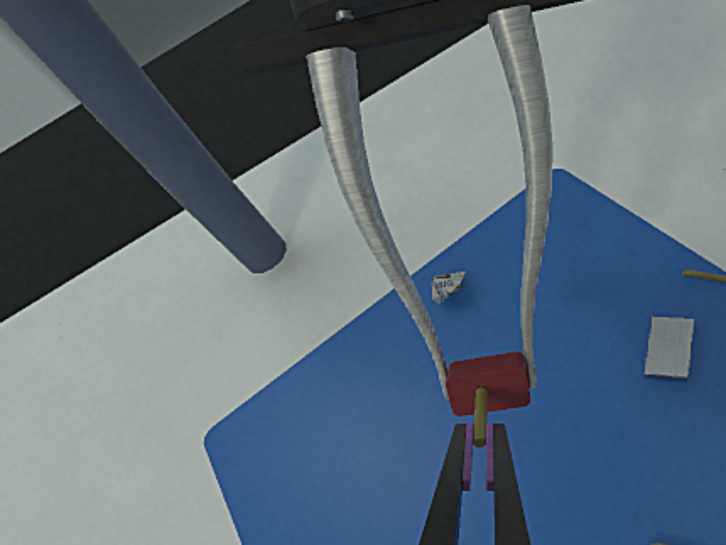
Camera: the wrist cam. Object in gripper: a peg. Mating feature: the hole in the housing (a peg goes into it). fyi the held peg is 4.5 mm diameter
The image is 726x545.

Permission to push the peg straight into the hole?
Yes. It's lined up and straight, so push it straight in.

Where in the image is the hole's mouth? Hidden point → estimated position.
(481, 391)

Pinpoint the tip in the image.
(481, 391)

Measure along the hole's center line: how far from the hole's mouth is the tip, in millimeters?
0 mm

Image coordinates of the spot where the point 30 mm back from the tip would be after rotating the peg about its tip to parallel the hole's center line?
(480, 433)

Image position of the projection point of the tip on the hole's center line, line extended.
(481, 391)

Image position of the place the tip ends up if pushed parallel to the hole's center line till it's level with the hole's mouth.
(481, 391)
